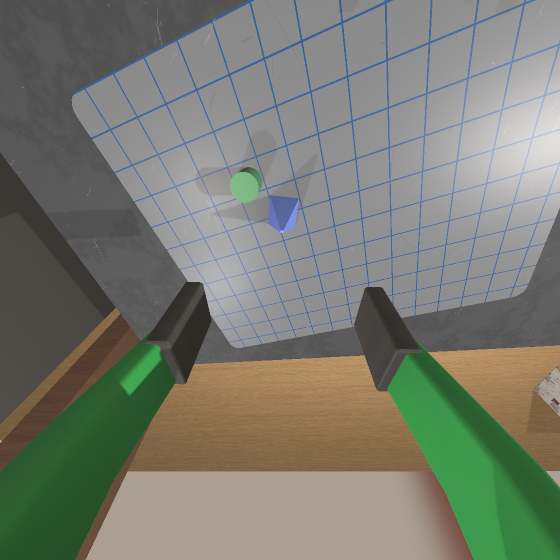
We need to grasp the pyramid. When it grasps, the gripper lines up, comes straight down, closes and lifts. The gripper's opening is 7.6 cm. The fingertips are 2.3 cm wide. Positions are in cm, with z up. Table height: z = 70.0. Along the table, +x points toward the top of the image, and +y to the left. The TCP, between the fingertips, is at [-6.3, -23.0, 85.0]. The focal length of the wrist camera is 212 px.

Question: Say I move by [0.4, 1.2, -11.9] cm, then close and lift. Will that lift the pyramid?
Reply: Yes
